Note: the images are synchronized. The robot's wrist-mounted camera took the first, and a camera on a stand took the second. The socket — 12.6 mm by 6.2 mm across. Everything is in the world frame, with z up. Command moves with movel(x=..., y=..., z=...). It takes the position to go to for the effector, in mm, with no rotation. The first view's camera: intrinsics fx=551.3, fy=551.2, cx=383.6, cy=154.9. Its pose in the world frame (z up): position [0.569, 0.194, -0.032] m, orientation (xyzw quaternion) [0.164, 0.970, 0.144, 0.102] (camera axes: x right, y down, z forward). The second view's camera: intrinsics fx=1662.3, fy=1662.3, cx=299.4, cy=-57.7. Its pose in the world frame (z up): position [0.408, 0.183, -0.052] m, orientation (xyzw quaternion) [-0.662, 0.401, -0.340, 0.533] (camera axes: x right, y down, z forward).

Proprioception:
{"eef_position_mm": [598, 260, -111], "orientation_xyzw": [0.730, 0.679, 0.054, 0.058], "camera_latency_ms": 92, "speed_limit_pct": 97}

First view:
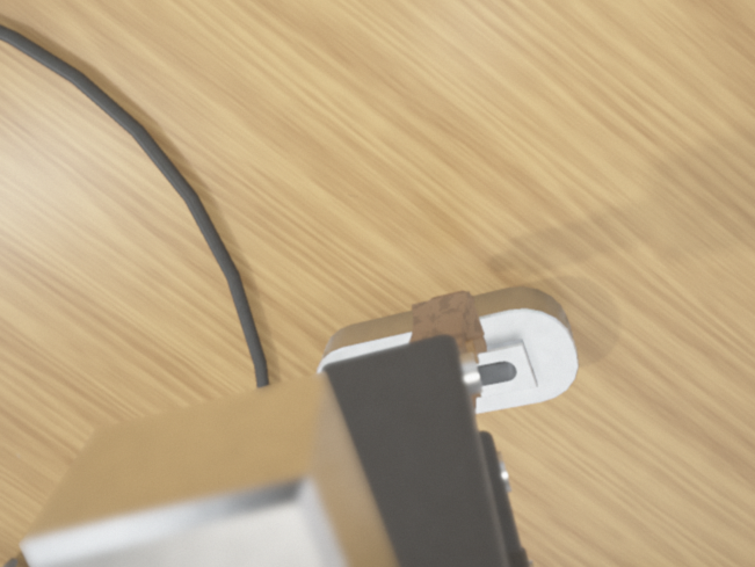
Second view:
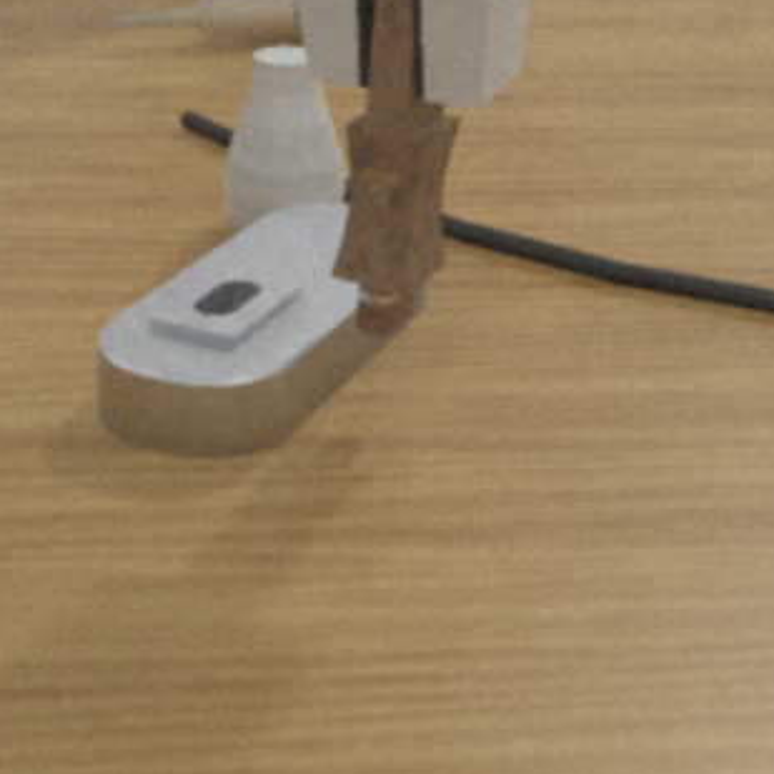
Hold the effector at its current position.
movel(x=598, y=260, z=-111)

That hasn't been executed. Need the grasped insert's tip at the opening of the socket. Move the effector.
movel(x=595, y=282, z=-111)
